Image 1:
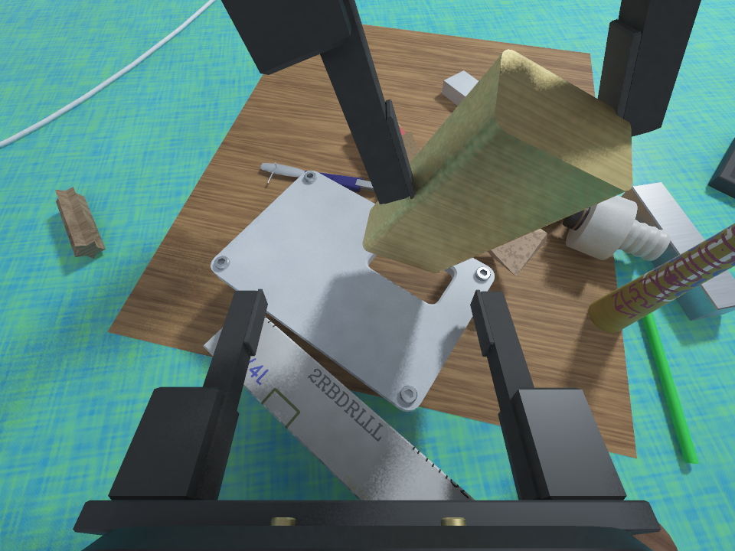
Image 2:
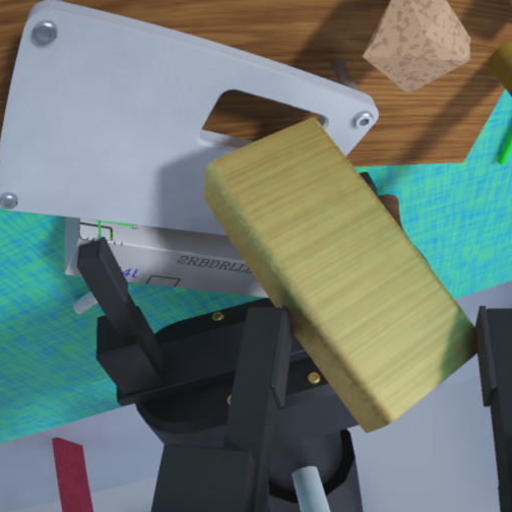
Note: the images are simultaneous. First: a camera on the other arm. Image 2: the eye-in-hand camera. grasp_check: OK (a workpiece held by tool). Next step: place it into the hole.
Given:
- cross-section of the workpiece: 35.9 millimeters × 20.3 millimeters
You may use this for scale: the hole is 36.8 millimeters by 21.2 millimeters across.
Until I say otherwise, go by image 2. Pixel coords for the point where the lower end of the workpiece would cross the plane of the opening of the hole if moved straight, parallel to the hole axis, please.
(250, 122)
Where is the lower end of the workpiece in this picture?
(260, 159)
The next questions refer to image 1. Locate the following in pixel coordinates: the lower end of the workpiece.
(405, 240)
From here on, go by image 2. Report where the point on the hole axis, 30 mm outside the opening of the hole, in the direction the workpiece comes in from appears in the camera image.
(283, 203)
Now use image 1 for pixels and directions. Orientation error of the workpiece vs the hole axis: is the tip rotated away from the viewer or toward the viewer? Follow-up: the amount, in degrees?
9° away
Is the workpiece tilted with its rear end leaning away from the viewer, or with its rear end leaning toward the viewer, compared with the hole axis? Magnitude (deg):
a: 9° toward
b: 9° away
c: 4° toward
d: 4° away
a
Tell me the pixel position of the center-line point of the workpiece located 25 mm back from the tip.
(436, 218)
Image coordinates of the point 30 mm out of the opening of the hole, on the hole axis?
(419, 228)
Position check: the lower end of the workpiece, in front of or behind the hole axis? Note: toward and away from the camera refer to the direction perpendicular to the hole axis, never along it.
Behind
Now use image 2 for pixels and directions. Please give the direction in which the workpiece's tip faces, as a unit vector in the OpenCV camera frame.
[-0.59, -0.80, 0.11]
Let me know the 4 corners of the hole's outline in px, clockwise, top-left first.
(225, 89), (330, 119), (296, 163), (195, 141)
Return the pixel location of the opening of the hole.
(263, 129)
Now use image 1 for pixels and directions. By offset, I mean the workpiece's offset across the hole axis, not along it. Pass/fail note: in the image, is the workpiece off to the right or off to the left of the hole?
Off to the left
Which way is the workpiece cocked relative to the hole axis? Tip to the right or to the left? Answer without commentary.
Left
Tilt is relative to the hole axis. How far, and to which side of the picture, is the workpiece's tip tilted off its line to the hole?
22° to the left
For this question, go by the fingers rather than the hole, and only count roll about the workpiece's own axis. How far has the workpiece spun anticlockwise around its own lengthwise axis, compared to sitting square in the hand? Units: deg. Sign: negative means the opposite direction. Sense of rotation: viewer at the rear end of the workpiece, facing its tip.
-23
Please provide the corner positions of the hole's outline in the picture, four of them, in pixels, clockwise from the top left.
(390, 232), (457, 270), (434, 306), (364, 263)
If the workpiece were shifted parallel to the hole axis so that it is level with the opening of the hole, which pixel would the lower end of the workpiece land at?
(402, 259)
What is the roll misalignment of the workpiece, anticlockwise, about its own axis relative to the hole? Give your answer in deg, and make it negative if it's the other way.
25
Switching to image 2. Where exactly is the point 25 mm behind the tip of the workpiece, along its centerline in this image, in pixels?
(308, 227)
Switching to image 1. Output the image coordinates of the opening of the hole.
(410, 267)
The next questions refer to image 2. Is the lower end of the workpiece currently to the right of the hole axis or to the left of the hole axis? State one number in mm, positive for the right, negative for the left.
-3.3
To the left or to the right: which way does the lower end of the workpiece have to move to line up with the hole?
Right
